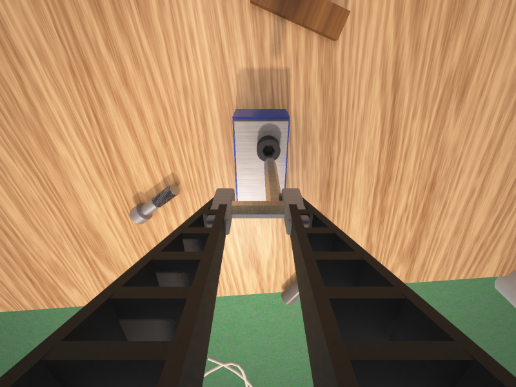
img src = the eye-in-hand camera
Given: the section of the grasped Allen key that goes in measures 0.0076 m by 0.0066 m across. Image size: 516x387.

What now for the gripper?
It's lined up and straight, so guide it straight in.
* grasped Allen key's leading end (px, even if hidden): (269, 162)
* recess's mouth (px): (268, 151)
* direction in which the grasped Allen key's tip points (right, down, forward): [0.00, -0.49, 0.87]
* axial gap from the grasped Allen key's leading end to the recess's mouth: 22 mm
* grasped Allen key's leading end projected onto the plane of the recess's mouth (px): (268, 151)
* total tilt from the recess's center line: 0.1 degrees
